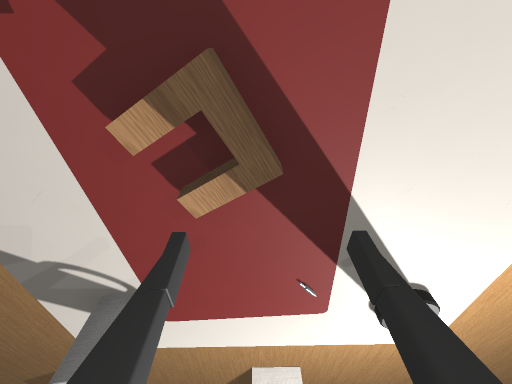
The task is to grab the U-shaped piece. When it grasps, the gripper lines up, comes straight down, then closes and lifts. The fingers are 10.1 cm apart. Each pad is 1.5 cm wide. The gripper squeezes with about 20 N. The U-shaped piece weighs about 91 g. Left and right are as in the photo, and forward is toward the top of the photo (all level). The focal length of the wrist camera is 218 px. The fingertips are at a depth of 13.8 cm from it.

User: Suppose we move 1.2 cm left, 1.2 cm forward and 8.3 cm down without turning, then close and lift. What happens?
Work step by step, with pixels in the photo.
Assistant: Open fingertips: (195, 164) and (305, 164)
Their height above the table: 1.0 cm
Way in: clear.
The fingers overlap it by 1.2 cm from their tips.
Width at the pads: 6.0 cm
Once gripped, the pads press on it about 20° from head-on.
Weight: about 91 g
Center of mass: (209, 142), 4.0 cm horizontally from the middle of where it's gripped
The pads can hold that.
Answer: It's held firmly, and lifts cleanly.

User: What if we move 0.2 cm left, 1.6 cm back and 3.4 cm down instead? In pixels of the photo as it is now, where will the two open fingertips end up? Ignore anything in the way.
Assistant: (200, 224) and (325, 223)

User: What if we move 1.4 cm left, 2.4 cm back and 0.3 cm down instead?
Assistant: (175, 262) and (318, 261)
